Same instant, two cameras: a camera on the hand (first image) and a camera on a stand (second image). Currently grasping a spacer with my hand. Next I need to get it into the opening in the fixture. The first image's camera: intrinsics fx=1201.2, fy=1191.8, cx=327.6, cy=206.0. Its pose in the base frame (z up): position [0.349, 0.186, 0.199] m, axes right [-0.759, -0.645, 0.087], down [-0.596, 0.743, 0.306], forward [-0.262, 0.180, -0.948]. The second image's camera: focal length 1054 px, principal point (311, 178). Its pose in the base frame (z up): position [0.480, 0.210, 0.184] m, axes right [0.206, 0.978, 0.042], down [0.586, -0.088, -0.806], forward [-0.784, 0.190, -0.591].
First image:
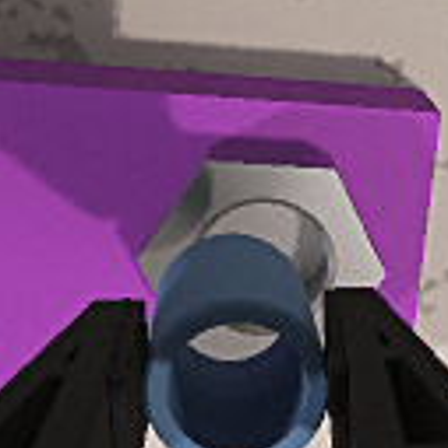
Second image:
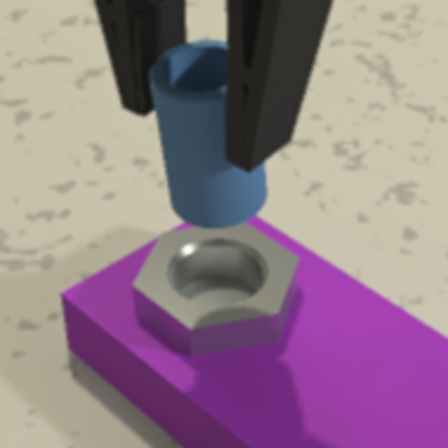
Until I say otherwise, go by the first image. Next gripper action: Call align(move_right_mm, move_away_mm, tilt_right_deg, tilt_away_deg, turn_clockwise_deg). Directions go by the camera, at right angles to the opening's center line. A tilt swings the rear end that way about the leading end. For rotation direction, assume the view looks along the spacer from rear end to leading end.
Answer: align(4.8, 5.0, -1, 6, 0)

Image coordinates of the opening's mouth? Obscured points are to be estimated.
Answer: (263, 268)

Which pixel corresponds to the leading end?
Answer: (231, 306)

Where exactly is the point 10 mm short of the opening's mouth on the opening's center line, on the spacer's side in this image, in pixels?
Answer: (265, 292)

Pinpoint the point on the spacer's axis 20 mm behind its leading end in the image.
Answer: (235, 355)

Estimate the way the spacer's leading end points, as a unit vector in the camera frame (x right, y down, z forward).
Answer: [-0.10, -0.20, 0.97]

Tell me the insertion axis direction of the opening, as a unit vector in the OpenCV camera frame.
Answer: [-0.09, -0.31, 0.95]

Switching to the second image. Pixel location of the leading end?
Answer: (218, 195)

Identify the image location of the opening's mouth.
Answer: (217, 270)

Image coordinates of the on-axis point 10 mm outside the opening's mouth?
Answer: (217, 236)

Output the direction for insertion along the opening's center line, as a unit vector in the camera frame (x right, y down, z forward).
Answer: [-0.04, 0.81, 0.59]

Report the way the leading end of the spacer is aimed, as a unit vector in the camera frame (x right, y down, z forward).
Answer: [0.04, 0.76, 0.65]

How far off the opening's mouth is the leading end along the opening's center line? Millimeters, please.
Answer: 26.6 mm

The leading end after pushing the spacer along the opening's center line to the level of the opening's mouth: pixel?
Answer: (220, 291)

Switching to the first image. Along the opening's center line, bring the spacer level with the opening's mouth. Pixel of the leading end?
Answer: (229, 239)

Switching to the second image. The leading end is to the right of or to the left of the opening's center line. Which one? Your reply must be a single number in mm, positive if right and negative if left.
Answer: 0.5

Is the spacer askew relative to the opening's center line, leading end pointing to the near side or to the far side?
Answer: Far side

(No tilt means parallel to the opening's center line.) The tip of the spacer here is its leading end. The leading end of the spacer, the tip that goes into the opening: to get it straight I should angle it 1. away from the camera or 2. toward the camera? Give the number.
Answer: 2
